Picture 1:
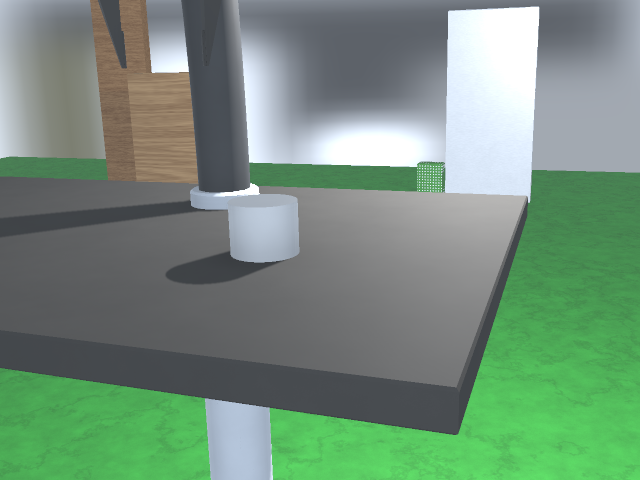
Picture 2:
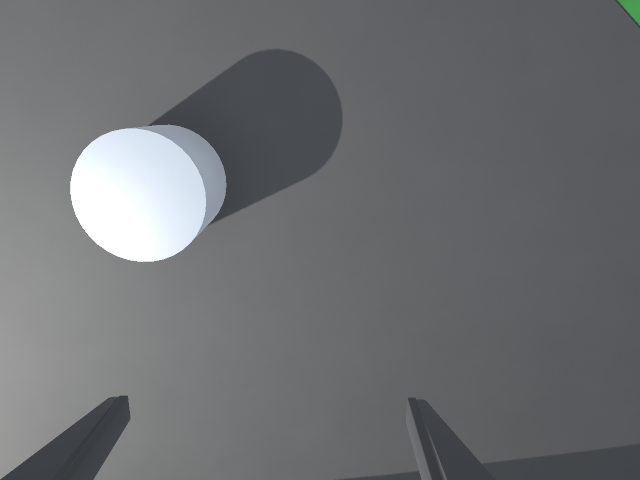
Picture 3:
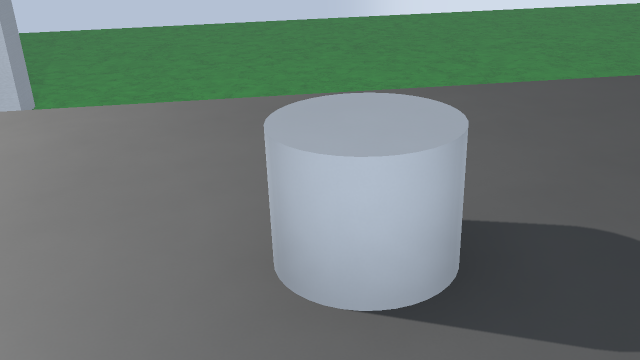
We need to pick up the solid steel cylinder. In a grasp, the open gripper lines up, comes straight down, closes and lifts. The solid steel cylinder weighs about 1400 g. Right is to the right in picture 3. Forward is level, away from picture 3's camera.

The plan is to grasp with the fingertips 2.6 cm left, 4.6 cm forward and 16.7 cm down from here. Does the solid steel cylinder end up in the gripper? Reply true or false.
false
